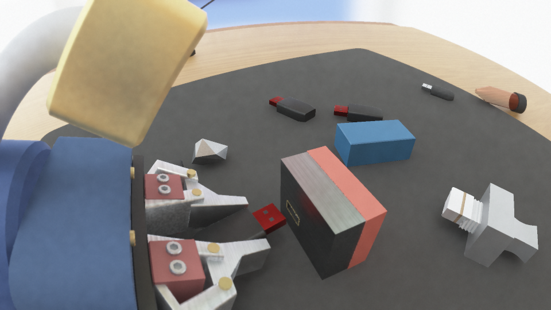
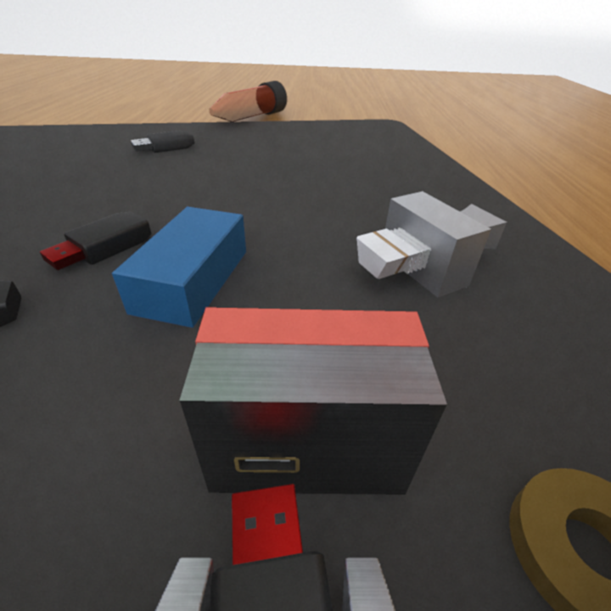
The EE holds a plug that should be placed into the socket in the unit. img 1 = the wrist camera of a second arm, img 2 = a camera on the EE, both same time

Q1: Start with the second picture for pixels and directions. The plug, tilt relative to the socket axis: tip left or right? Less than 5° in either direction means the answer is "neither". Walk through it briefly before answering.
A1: Tip at (264, 492)
10 mm back along its center line: (268, 551)
If it were straight, that would be at (259, 551)
The difference has a component of 8.9 px right
At about 5.72 px/mm, that's 8.9 / 5.72 = 1.6 mm
Its tail end leans asin(1.6 / 10) = 9° that way, so its tip points left
Answer: Left
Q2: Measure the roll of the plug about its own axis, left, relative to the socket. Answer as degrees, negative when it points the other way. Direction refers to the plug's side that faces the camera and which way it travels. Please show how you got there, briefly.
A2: Across its tip, its midline runs from (233, 497) to (294, 487)
Matched to the socket, that would run from (232, 496) to (294, 487)
So it's rolled about 2° left
Answer: 2
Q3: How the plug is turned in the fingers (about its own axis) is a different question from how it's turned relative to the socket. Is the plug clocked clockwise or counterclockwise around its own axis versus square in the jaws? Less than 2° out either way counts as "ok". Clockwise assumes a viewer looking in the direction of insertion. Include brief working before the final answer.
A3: Across its tip, its midline runs from (233, 497) to (294, 487)
Square in the fingers, that would run from (233, 497) to (294, 487)
So it's rolled about 0°
Answer: ok
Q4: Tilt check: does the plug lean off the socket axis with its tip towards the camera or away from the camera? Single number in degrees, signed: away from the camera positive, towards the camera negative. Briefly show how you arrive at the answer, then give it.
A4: If it were straight, the plug would be seen about 67° from end-on
It's seen about 71° from end-on
Its tail end leans 71 - 67 = 4° away from the camera, so its tip points towards the camera
Answer: -4
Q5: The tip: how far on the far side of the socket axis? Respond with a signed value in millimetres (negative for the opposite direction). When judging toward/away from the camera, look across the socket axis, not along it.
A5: -3.1
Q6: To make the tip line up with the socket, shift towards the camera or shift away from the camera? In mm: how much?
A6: 3.1 mm away
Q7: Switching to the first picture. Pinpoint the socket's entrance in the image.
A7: (292, 212)
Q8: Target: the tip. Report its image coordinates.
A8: (279, 213)
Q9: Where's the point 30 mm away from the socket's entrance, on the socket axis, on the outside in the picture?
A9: (233, 232)
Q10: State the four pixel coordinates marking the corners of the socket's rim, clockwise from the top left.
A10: (287, 201), (298, 218), (298, 224), (287, 207)
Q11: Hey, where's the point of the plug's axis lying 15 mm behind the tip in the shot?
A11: (251, 228)
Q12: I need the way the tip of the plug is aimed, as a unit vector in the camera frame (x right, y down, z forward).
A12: [0.85, -0.39, 0.36]
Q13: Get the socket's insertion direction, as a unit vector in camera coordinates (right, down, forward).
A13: [0.92, -0.25, 0.30]
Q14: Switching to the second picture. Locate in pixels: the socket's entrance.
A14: (267, 464)
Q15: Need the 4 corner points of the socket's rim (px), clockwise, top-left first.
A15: (237, 459), (295, 459), (295, 470), (239, 469)
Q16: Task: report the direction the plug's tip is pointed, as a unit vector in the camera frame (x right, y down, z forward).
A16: [-0.15, -0.70, 0.70]
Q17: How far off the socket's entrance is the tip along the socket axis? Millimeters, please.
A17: 7.0 mm
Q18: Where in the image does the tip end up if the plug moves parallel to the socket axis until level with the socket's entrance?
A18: (266, 457)
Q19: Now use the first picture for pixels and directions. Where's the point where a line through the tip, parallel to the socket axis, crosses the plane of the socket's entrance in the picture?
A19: (292, 208)
